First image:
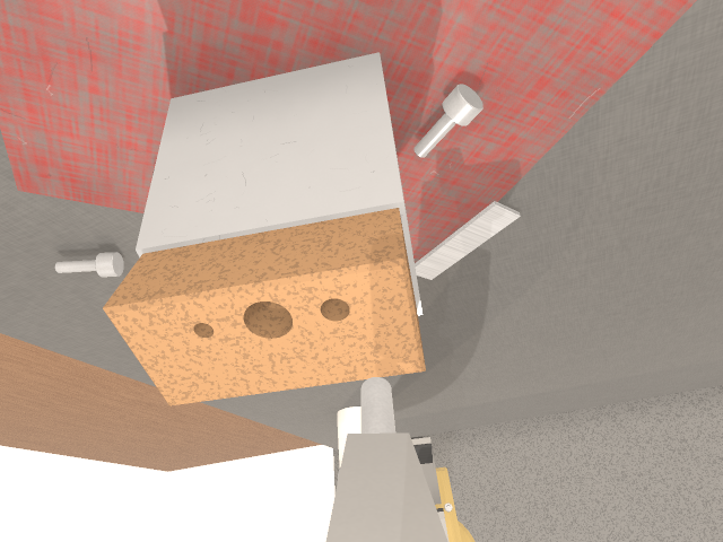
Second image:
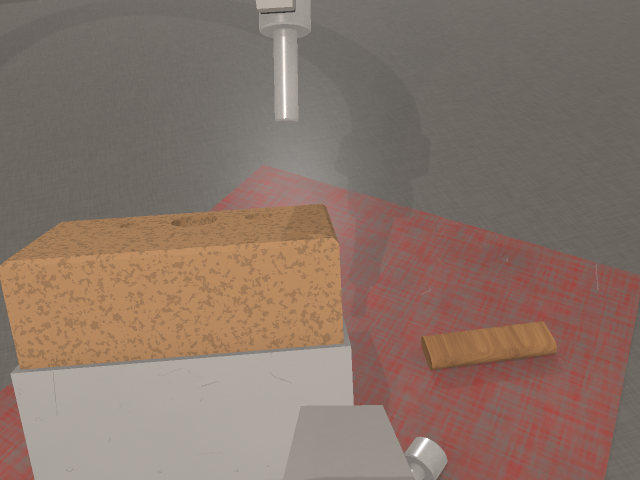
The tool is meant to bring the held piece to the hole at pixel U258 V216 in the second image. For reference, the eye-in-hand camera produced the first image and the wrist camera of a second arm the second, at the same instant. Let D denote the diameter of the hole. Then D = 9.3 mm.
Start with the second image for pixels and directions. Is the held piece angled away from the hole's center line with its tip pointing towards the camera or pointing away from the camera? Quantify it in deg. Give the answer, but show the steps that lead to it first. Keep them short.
If it were straight, the held piece would be seen about 85° from end-on
It's seen about 99° from end-on
Its rear end leans 99 - 85 = 14° away from the camera, so its tip points towards the camera
So: 14° towards
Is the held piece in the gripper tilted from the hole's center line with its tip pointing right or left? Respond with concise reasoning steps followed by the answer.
Tip at [286, 122]
30 mm back along its center line: [285, 30]
If it were straight, that would be at [280, 25]
The difference has a component of 5.6 px right
At about 3.1 px/mm, that's 5.6 / 3.1 = 1.8 mm
Its rear end leans asin(1.8 / 30) = 3° that way, so its tip points left
So: left
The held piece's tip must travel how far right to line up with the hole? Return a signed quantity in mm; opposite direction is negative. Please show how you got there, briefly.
Tip at [286, 122], hole at [258, 216]
Gap along the axis ≈ 31.8 mm
Pushed straight in, it lands at [293, 215]
Its miss has a component of 34.8 px right
Scale that way ≈ 2.88 px/mm
Offset = 34.8 / 2.88 = 12.1 mm
So: -12.1
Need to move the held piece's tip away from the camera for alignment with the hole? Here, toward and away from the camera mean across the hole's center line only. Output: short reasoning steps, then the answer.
The second image: tip at [286, 122], hole at [258, 216]
The first image: tip at [376, 388], hole at [335, 310]
Let g be the gap along the axis, d the offset away from the second image's camera, and s the offset to the right in the second image
s ≈ 12.1 mm
In the second image it looks 30.3 mm out along the axis: 0.97 g + 0.23 d - 0.01 s = 30.3
In the first image it looks 19.3 mm out along the axis: 0.64 g - 0.73 d - 0.24 s = 19.3
Solving: g = 31.9 mm, d = -2.4 mm
So: yes
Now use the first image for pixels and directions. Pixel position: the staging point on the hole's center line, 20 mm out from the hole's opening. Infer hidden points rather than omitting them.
[331, 355]
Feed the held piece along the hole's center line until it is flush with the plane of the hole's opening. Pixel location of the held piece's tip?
[374, 309]
